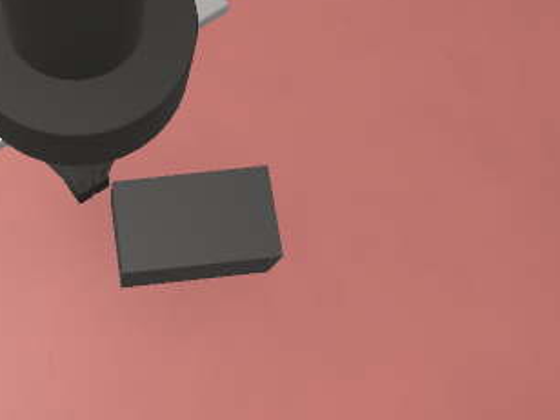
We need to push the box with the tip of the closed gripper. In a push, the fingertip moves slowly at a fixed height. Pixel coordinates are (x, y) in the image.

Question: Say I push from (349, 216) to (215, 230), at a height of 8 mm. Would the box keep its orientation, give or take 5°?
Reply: Yes.
